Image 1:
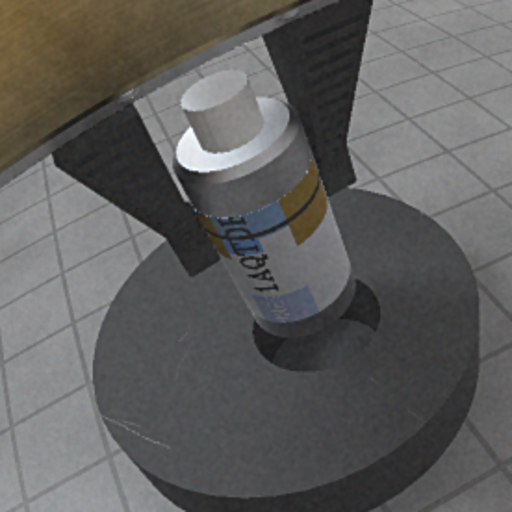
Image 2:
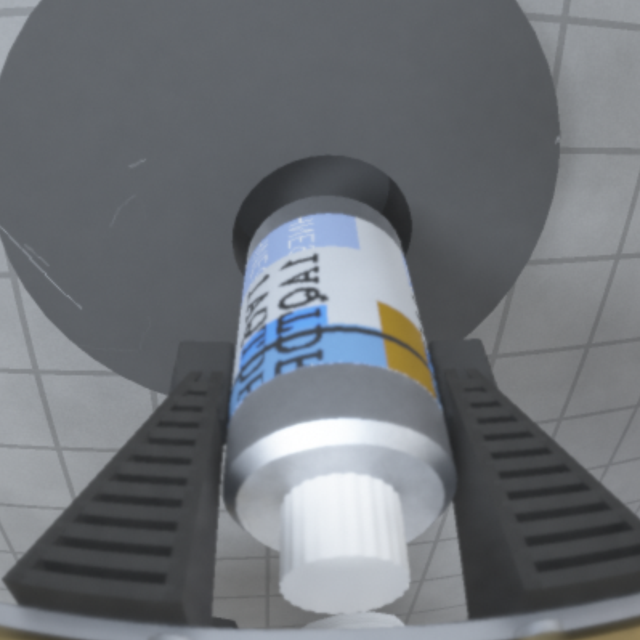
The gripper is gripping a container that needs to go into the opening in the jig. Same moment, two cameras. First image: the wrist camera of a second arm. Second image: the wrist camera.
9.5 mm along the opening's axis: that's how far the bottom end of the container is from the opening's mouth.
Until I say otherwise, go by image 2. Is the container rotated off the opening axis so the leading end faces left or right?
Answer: Right
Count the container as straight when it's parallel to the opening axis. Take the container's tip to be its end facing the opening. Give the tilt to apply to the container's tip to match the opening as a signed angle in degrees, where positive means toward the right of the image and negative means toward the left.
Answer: -5.8°
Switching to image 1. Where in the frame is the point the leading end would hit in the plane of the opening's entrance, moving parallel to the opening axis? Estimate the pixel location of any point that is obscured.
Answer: (311, 319)
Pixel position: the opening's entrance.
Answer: (315, 319)
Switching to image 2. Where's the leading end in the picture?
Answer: (324, 259)
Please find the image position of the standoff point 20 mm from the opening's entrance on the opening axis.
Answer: (338, 292)
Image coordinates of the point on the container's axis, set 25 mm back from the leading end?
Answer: (330, 338)
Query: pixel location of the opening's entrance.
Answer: (323, 238)
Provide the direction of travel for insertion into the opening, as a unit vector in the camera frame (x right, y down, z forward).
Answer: [-0.10, -0.45, 0.89]
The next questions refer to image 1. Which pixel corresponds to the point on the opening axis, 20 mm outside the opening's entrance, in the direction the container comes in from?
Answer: (302, 272)
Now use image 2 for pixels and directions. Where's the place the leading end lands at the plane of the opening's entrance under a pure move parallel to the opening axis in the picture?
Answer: (318, 235)
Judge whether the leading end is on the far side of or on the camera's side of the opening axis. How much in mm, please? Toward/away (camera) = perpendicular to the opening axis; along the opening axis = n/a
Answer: Camera's side, 1.1 mm
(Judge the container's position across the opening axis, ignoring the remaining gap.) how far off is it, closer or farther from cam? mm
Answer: closer, 1.1 mm
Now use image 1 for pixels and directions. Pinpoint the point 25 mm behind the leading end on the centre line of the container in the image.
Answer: (278, 238)
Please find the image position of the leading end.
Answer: (305, 297)
